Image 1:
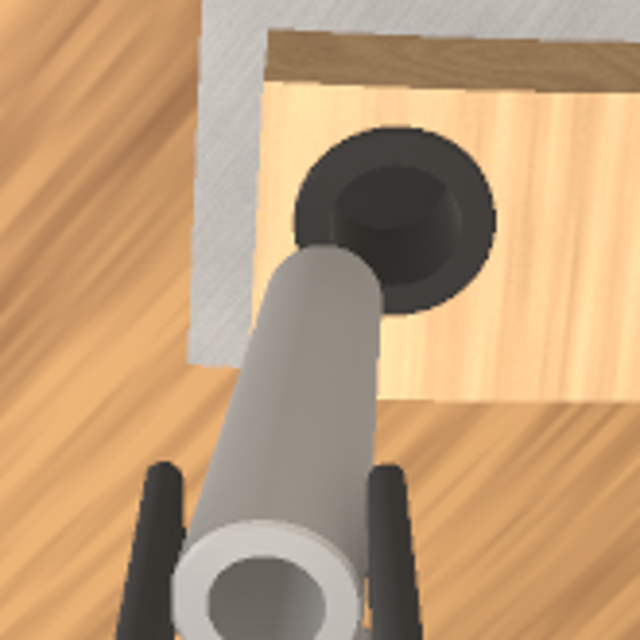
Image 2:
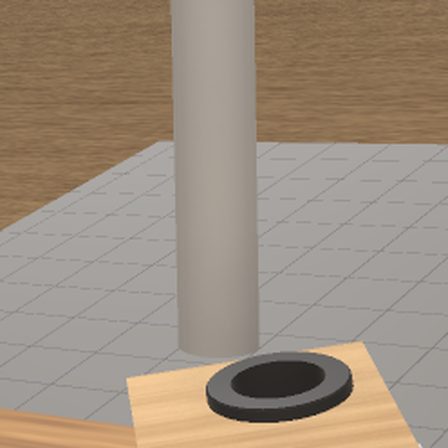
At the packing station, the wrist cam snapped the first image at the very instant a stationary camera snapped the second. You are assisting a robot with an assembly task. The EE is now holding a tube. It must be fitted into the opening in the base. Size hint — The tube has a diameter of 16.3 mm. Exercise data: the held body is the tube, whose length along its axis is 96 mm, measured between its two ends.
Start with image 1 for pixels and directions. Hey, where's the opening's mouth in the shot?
[395, 226]
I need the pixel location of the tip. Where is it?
[323, 300]
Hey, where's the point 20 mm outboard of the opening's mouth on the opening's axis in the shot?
[403, 282]
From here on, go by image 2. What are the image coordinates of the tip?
[218, 345]
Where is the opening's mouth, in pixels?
[277, 379]
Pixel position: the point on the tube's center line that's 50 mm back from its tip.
[214, 102]
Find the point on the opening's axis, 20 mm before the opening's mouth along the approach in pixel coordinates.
[263, 283]
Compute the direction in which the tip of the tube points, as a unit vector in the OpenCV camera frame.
[0.03, 0.99, 0.12]
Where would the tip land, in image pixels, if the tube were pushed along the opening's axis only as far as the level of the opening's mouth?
[222, 368]
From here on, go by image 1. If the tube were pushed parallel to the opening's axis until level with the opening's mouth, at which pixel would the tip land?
[323, 286]
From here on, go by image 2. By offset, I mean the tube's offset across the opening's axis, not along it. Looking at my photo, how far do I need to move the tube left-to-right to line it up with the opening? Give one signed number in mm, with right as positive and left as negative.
+10 mm
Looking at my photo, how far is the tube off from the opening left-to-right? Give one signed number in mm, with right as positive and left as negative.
-10 mm
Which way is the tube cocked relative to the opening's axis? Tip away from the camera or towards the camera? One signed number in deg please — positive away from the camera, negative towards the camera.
-4
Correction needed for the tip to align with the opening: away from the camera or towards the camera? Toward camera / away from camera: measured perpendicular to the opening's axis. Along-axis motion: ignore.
Towards
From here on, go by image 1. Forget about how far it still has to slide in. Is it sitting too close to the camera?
No
